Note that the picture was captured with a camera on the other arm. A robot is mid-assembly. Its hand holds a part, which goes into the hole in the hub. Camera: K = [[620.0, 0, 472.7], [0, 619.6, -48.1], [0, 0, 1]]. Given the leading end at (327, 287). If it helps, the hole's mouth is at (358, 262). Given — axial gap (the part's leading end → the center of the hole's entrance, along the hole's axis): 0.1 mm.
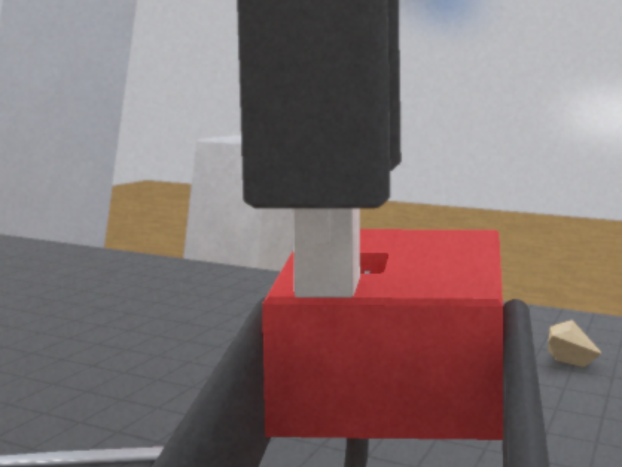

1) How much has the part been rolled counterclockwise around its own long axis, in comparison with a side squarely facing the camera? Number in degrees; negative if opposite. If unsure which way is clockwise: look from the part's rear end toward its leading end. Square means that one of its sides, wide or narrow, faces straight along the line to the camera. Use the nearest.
-14
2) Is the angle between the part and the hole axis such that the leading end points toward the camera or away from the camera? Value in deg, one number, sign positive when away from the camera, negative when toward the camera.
0
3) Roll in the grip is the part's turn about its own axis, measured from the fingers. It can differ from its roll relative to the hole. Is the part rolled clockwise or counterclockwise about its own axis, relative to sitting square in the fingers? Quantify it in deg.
0°
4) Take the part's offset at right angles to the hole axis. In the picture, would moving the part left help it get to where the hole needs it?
No
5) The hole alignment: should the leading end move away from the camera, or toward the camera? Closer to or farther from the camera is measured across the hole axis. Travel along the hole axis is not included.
away
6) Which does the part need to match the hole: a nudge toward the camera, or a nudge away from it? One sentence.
It needs a nudge away from the camera.
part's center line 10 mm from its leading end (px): (326, 216)
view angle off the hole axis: 60°
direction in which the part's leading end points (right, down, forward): [0.00, 1.00, 0.06]
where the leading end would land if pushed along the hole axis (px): (327, 288)
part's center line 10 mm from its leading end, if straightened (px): (326, 216)
